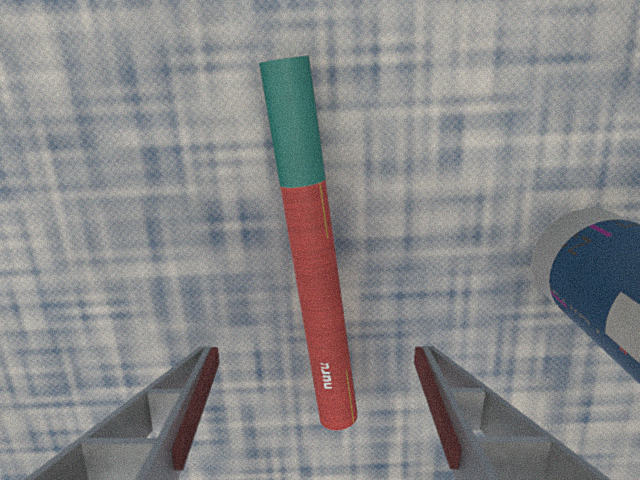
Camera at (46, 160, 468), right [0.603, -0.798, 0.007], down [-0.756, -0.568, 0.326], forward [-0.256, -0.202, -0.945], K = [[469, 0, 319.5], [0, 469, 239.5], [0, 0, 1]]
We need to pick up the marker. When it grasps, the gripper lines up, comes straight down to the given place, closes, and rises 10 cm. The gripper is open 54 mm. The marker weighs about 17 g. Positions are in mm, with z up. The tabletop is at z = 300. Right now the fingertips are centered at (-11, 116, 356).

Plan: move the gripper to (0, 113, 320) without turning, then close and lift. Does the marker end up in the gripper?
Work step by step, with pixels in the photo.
Open fingertips: (264, 279) and (420, 278)
Their height above the table: 20 mm
Way in: clear.
Between the pads: nothing. They close 4 mm short of it.
Answer: No
